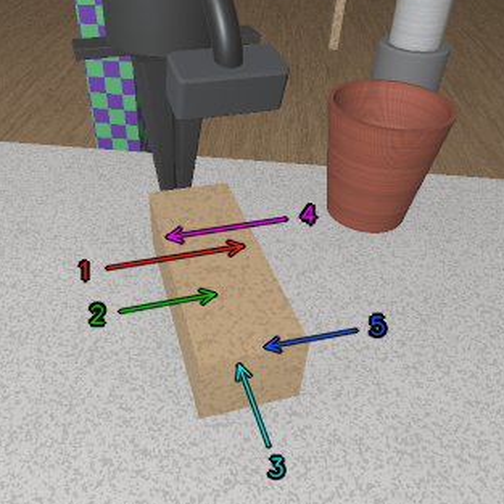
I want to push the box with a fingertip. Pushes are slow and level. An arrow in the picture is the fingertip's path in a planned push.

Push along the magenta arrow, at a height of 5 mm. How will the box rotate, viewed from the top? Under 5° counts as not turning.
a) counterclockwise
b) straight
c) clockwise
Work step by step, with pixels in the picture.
The push goes from (285, 219) to (168, 237).
In the picture, it goes mostly left.
The center of mass is at (215, 282). Projected to the push's height, it's at (214, 302).
The push's line passes above the center of mass.
Pushing left, above the center of mass, turns it counterclockwise.
Answer: a
